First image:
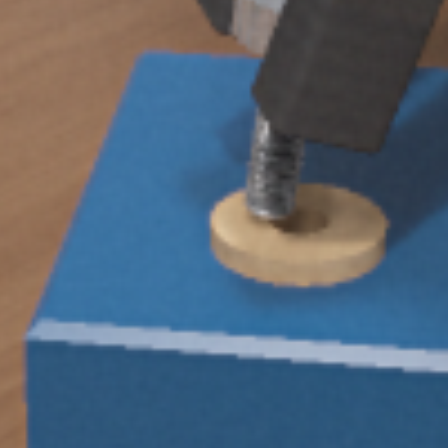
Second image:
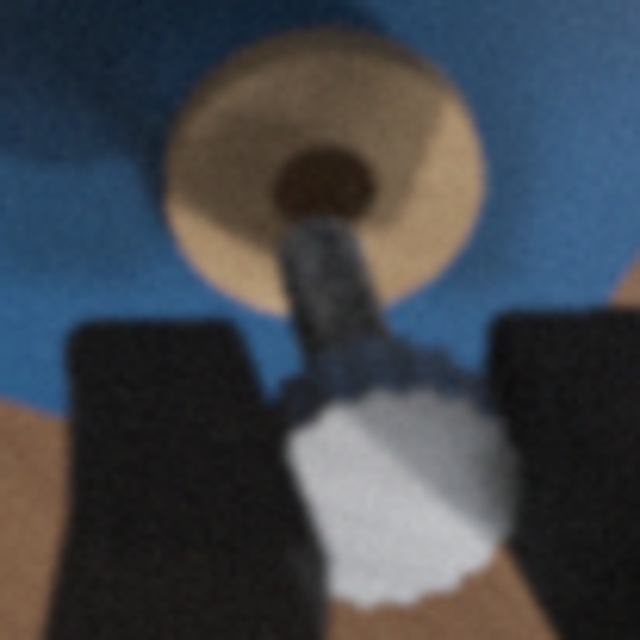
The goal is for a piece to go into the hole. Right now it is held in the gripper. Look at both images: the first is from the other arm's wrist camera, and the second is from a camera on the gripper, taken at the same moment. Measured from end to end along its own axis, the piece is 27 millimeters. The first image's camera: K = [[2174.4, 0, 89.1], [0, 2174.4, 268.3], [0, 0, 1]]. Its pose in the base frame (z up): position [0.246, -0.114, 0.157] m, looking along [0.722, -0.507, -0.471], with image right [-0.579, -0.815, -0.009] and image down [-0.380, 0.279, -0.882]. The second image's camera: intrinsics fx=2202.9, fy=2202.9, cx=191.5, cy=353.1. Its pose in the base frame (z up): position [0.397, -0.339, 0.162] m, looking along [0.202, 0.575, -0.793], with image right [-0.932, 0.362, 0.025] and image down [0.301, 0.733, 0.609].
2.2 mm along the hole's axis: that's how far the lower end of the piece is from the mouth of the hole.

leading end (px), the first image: [268, 206]
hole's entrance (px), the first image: [298, 220]
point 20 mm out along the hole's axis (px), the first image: [305, 59]
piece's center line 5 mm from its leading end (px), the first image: [274, 167]
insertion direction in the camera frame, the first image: [0.01, 0.88, 0.47]
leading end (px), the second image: [318, 256]
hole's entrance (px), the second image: [325, 190]
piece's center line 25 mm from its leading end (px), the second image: [387, 481]
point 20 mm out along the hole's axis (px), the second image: [350, 384]
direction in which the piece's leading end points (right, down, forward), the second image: [-0.10, -0.53, 0.84]
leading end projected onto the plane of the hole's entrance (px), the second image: [316, 237]
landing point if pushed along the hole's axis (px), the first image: [267, 222]
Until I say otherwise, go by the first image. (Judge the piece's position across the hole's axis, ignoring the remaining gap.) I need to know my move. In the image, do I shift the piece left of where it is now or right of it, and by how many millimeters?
Right of it, 3.5 mm
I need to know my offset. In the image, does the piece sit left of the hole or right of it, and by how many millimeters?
Left of it, 3.5 mm
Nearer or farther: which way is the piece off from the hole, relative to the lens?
Nearer
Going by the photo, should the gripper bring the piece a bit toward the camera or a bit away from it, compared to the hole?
A bit away from the camera, 0.8 mm.
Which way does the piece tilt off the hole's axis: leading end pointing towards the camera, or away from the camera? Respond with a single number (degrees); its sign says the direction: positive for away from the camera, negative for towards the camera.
2
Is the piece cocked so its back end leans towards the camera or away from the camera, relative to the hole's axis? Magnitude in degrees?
towards, 2°
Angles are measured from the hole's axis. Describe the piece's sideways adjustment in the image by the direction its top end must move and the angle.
Left, 6°
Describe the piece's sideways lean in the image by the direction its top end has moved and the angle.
Right, 6°
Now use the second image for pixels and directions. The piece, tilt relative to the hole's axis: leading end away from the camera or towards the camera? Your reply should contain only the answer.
away
